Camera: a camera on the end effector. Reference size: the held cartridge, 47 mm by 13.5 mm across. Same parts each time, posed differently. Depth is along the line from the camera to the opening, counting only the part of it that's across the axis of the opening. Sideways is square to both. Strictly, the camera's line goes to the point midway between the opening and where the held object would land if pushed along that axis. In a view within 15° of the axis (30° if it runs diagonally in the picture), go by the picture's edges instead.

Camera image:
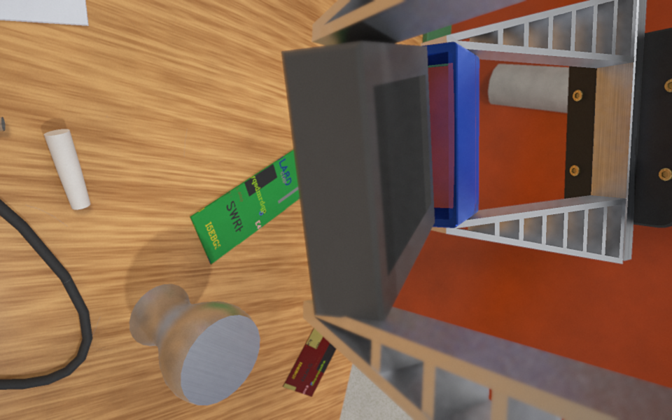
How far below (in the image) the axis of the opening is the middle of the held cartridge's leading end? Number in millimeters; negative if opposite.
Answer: 0.0
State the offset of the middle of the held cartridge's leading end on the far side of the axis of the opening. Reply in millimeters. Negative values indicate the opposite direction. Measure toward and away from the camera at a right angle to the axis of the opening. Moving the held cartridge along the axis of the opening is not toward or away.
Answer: -0.2

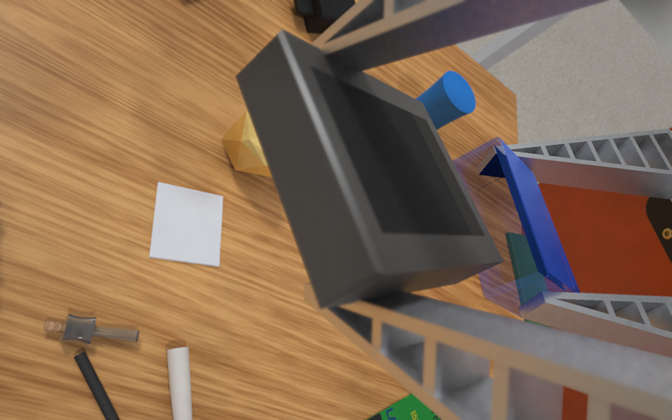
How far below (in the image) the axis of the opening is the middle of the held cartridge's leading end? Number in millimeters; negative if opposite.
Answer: +4.2
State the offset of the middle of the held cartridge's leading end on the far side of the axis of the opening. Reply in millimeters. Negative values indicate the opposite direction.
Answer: -8.8

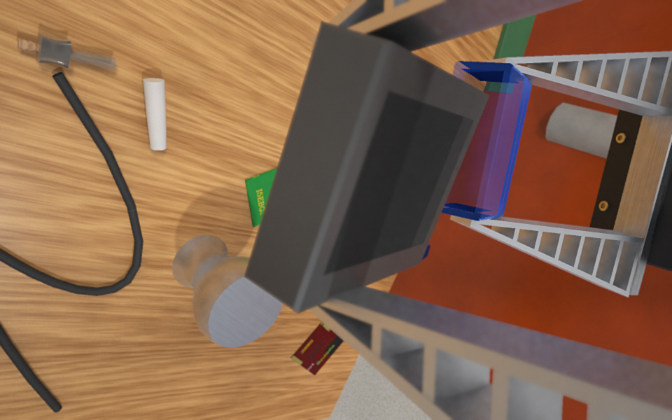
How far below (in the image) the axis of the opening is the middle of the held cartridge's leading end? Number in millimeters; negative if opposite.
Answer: +12.0
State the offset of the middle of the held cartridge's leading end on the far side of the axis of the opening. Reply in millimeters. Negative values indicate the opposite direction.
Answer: -8.2

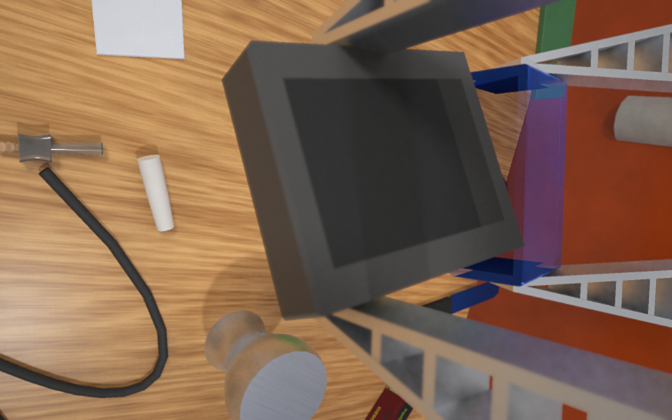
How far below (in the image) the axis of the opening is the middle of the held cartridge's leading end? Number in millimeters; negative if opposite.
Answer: -5.1
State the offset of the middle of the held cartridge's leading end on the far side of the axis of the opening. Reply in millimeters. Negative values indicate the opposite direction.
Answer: 0.0

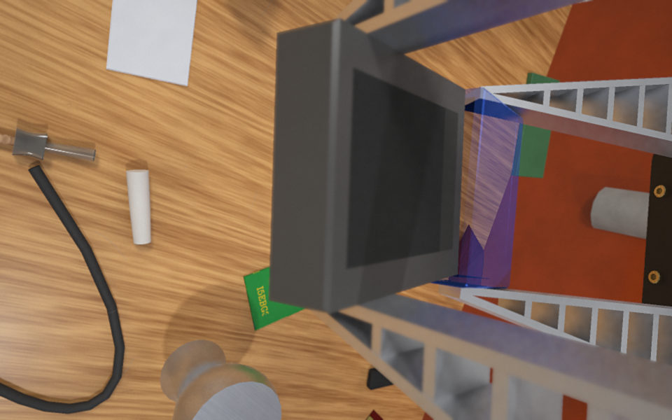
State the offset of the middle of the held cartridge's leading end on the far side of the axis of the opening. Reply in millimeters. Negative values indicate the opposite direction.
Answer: -2.3

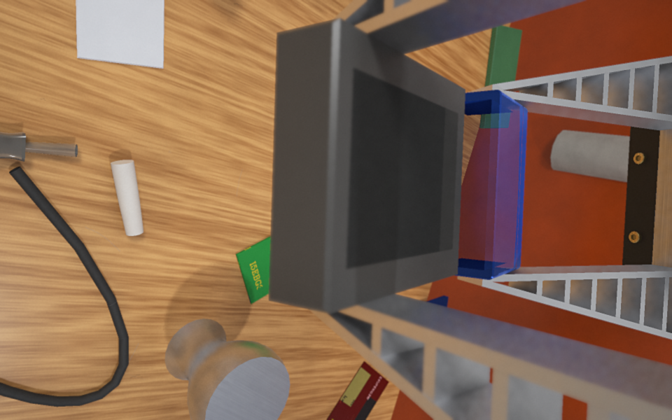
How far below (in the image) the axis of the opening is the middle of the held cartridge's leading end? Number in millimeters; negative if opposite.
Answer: 0.0
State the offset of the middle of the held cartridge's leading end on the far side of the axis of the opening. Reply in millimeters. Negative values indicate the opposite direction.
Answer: 0.0

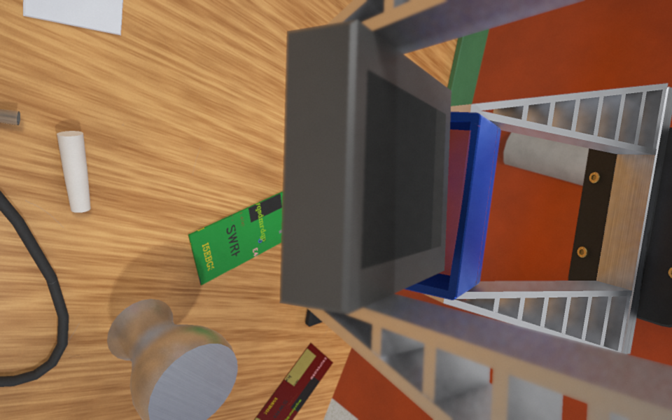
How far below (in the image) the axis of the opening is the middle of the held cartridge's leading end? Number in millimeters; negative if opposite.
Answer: -6.3
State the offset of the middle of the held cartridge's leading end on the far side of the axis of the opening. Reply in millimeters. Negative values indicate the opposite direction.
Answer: -0.9

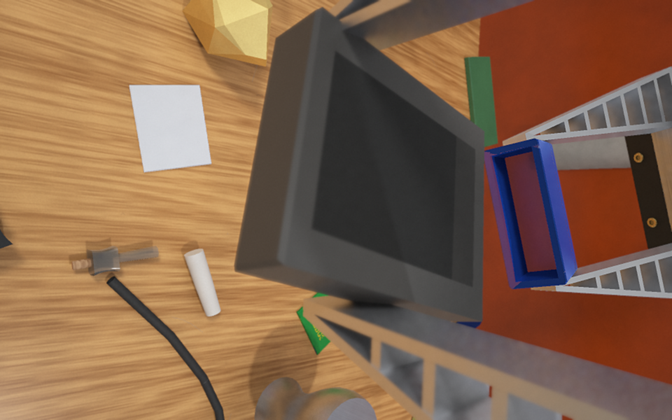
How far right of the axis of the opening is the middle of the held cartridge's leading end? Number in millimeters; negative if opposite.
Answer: +0.2
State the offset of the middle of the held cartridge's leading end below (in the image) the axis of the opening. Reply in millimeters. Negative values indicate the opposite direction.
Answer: -2.6
